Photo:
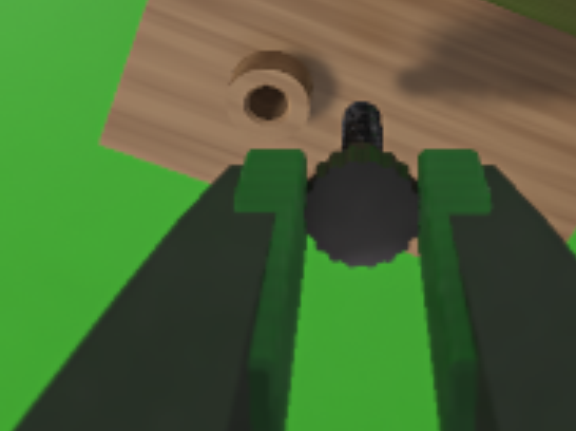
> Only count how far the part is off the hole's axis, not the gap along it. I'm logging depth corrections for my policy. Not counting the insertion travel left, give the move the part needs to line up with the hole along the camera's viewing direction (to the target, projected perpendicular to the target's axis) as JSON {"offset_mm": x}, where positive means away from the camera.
{"offset_mm": 2.8}

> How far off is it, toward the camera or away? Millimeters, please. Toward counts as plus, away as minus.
+2.8 mm

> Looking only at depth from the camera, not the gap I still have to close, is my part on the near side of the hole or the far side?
It's on the near side.

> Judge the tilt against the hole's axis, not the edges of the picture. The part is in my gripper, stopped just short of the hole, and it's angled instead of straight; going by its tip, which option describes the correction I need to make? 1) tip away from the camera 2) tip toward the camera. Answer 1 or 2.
2

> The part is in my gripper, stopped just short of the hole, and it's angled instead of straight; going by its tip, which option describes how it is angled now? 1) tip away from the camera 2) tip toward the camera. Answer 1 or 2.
1

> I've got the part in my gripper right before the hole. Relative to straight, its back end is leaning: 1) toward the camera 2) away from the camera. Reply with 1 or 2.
1

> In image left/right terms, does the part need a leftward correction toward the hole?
Yes

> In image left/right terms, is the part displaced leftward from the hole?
No

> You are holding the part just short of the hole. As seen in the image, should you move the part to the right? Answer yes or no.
No
